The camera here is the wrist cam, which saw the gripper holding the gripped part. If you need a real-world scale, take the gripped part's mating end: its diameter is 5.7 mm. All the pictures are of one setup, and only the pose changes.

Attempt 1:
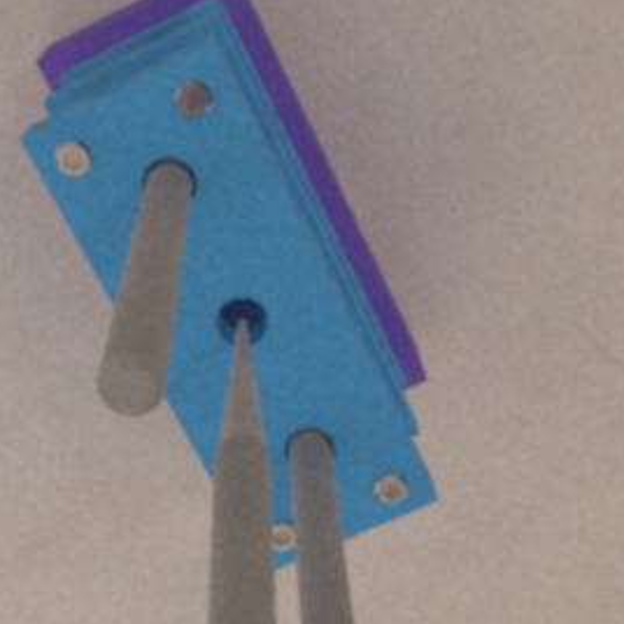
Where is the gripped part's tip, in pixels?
(242, 322)

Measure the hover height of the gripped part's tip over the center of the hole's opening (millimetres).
0.2 mm

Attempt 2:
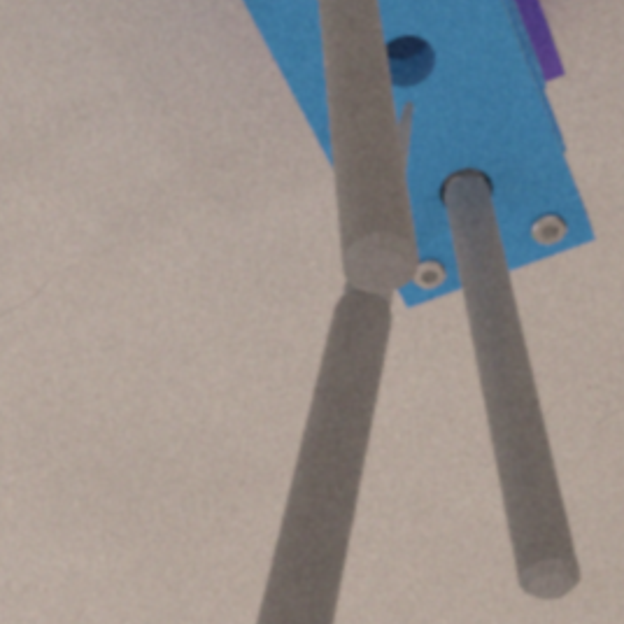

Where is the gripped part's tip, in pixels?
(409, 105)

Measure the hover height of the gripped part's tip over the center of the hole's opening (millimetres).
5.4 mm

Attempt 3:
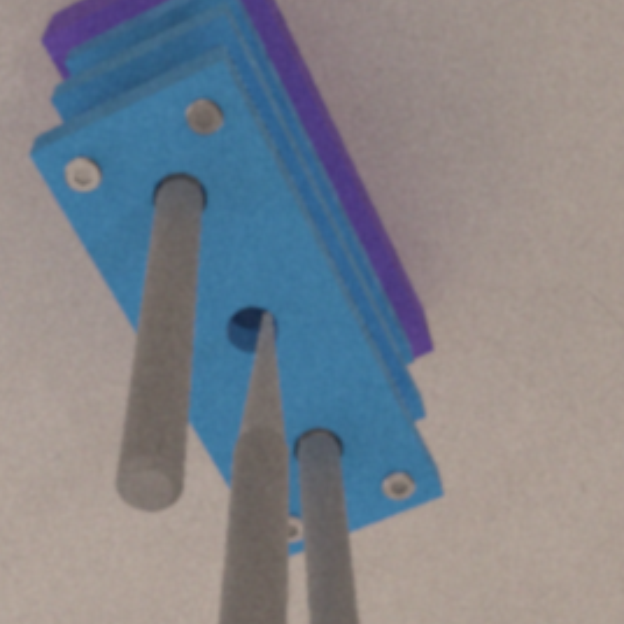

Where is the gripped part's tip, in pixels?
(267, 315)

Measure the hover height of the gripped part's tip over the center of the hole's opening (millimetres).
0.4 mm
